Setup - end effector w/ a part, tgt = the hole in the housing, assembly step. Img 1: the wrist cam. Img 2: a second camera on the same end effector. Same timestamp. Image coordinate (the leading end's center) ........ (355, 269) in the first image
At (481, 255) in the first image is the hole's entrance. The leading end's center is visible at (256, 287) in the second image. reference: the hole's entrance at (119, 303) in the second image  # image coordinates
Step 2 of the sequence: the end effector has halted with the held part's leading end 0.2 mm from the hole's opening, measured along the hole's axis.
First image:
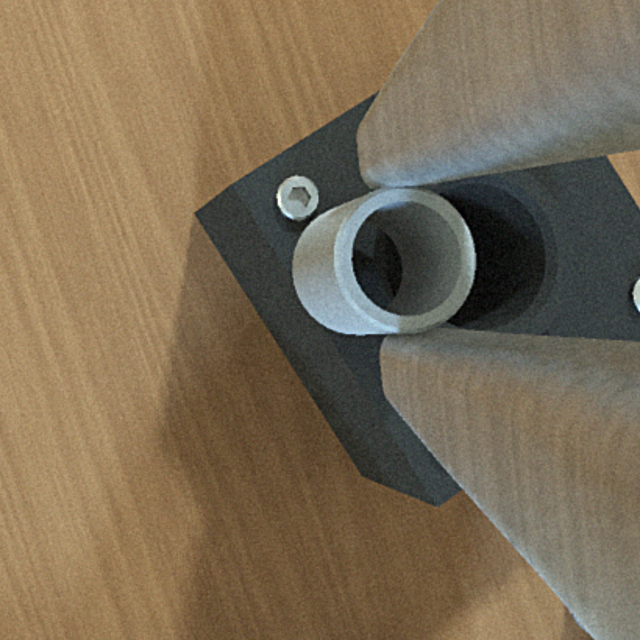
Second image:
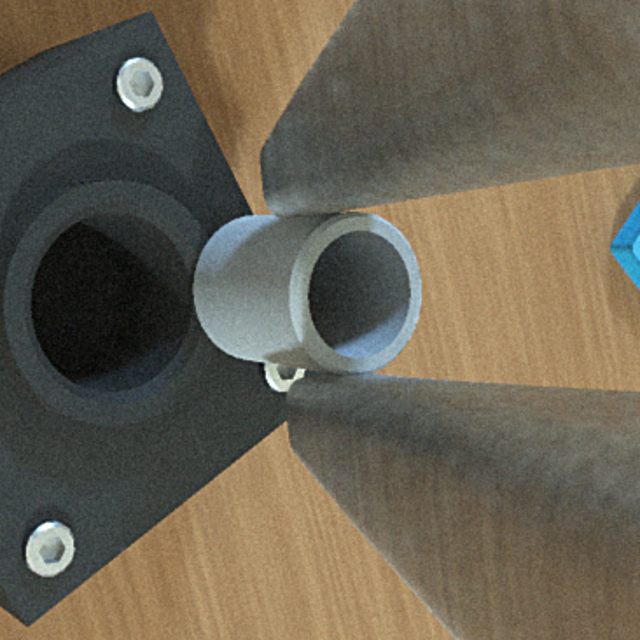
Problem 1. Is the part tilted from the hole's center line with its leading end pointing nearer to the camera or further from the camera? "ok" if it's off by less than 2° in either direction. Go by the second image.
ok
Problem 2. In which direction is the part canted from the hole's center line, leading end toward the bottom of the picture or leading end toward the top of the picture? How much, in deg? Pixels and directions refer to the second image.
0°
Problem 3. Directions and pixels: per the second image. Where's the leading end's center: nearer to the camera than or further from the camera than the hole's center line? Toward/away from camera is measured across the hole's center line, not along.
further
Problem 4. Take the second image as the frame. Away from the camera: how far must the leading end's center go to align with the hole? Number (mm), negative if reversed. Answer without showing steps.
-15.1
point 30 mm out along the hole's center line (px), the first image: (624, 228)
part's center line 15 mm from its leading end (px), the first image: (401, 259)
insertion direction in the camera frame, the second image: [-0.45, -0.02, 0.89]
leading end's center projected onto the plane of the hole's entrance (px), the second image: (255, 287)
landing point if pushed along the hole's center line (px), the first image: (354, 269)
